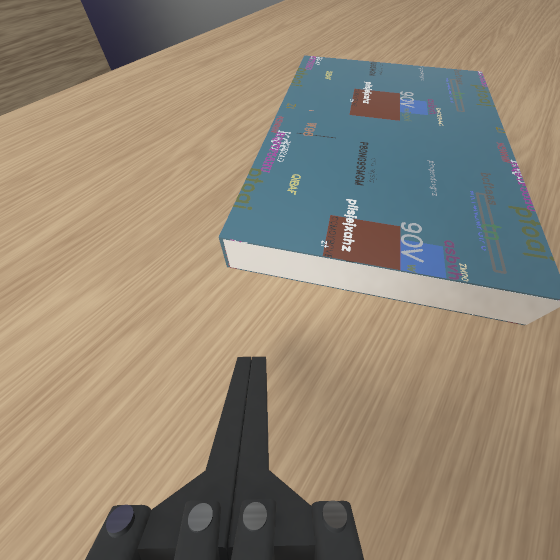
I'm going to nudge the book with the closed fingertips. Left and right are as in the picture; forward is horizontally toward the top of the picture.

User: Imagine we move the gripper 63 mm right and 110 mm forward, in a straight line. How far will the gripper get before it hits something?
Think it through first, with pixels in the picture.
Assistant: Path of the gripper's tip: (252, 368) to (368, 179)
Height above the table: 16 mm to 16 mm
After 51 mm, a finger hits the book at (323, 260).
Answer: About 51 mm

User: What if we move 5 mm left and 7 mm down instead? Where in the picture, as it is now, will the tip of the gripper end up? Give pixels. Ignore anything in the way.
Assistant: (241, 372)

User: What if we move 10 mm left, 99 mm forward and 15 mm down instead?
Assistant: (246, 212)

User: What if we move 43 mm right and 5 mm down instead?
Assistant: (365, 370)

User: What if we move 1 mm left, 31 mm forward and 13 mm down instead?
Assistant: (256, 310)

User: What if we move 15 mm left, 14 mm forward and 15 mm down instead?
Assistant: (224, 345)
